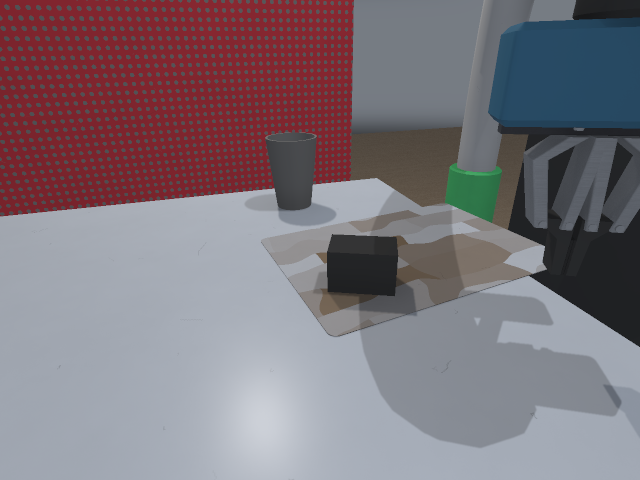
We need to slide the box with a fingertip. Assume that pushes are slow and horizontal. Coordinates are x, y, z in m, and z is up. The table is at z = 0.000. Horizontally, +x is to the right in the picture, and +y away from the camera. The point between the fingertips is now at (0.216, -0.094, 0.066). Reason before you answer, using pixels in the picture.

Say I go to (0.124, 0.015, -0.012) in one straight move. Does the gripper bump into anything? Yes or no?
Path of the gripper's tip: (558, 268) to (391, 282)
Height above the table: 0.066 m to -0.012 m
After 0.121 m, a finger hits the box at (397, 250).
Answer: Yes
